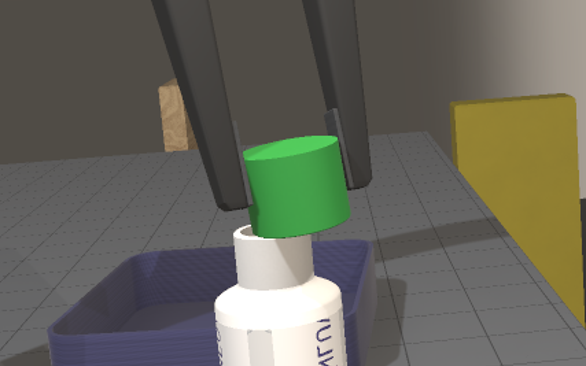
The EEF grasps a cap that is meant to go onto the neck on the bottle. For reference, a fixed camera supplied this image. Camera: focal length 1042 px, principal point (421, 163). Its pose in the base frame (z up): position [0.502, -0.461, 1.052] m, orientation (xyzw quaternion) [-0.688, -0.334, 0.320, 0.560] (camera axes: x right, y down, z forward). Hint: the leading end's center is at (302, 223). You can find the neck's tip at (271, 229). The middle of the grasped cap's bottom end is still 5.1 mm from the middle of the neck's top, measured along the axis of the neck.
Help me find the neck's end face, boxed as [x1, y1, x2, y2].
[233, 220, 309, 238]
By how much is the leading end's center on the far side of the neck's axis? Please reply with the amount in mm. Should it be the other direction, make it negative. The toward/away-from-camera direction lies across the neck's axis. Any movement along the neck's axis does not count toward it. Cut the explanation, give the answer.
-19.9
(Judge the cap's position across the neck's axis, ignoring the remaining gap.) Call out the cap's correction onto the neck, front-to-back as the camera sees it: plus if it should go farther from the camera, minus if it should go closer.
+19.9 mm
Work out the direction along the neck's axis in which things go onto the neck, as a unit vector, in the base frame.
[0.00, 0.00, -1.00]
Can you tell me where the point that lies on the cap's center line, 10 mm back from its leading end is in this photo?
(294, 181)
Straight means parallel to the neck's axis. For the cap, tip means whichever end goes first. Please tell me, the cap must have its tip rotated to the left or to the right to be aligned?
To the left.
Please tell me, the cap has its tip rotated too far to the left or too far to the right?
Too far to the right.
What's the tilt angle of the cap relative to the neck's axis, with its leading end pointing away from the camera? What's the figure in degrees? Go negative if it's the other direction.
1
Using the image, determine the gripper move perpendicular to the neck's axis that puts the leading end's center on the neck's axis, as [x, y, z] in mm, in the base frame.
[-21.0, 2.4, 0.0]
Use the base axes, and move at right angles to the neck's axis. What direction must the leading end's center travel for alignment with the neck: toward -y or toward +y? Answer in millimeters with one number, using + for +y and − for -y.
2.4
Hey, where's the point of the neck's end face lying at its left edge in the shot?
(233, 232)
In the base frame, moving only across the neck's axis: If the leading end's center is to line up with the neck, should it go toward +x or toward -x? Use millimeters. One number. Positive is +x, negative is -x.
-21.0
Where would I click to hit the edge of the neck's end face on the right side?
(309, 225)
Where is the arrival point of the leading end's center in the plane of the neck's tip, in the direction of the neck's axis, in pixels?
(303, 245)
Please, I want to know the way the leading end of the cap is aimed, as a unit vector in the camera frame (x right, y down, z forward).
[0.16, 0.97, 0.20]
